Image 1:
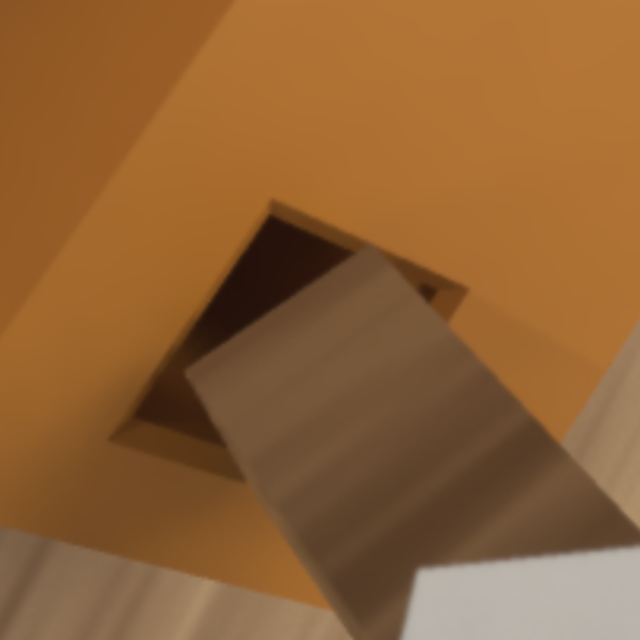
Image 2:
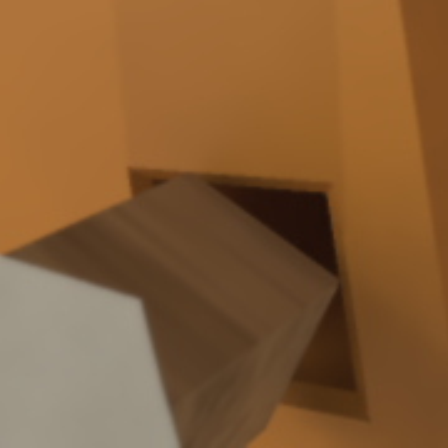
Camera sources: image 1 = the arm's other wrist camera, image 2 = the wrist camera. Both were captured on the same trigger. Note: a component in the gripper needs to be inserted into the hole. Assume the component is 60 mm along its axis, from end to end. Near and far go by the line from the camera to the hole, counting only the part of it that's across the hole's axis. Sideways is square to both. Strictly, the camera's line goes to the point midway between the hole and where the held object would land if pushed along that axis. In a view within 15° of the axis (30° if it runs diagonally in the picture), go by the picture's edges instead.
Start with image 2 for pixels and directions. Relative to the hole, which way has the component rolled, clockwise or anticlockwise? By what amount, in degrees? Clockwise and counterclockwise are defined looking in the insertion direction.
clockwise, 31.2°
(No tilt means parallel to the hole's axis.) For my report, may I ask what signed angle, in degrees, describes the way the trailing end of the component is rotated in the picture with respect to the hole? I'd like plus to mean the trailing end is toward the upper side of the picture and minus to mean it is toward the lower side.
+5.3°
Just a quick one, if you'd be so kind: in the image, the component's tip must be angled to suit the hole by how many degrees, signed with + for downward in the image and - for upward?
-5.3°
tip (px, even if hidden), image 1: (308, 365)
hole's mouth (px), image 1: (300, 360)
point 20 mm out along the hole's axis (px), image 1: (405, 514)
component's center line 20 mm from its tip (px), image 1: (442, 533)
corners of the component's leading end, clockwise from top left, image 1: (194, 364), (359, 251), (410, 366), (258, 478)
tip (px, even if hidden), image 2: (231, 294)
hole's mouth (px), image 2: (242, 287)
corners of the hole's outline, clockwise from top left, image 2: (143, 184), (319, 199), (350, 401), (172, 367)
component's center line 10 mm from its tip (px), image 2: (174, 331)
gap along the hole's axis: 1.4 mm
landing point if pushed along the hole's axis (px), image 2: (238, 287)
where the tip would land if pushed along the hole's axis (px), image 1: (302, 356)
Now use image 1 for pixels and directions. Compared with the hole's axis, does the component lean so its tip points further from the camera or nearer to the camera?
nearer
